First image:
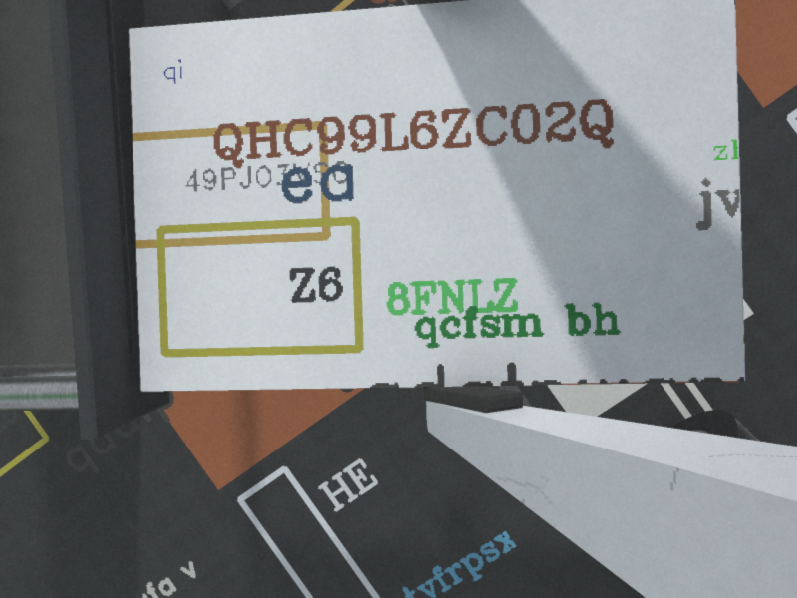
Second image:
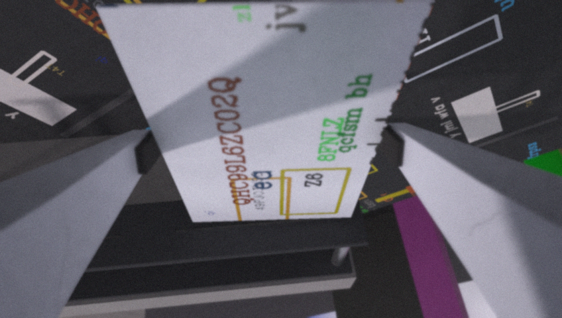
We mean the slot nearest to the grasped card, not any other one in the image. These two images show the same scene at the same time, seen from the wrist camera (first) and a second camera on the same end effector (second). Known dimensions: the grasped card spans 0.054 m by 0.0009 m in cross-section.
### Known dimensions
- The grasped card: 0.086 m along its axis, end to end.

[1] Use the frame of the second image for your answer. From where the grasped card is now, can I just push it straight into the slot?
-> Not yet. Turn the grasped card 4 degrees anticlockwise, as seen from its rear end. Move the grasped card 6.1 mm to the left. Then slide it straight in.
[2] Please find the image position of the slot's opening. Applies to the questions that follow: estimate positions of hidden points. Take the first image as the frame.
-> (119, 170)
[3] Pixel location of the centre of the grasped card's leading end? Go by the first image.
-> (135, 210)
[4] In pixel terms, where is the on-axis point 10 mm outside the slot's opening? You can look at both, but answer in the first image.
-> (183, 166)
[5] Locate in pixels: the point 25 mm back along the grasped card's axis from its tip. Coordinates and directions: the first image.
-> (298, 202)
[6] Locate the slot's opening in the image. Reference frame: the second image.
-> (254, 223)
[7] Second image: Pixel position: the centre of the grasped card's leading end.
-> (272, 218)
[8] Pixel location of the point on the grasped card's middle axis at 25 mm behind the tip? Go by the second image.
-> (271, 183)
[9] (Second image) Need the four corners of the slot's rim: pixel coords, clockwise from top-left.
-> (176, 227), (330, 213), (331, 218), (176, 232)
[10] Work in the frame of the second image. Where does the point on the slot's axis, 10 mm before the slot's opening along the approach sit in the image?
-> (253, 210)
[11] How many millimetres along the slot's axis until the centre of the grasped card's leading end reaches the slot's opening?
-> 2.0 mm
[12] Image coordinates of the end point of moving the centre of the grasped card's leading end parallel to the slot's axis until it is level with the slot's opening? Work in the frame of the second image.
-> (272, 220)
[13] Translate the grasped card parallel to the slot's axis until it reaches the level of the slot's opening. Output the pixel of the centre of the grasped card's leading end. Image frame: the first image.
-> (123, 211)
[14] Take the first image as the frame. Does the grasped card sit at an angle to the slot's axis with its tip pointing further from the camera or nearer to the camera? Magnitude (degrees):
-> 0 degrees
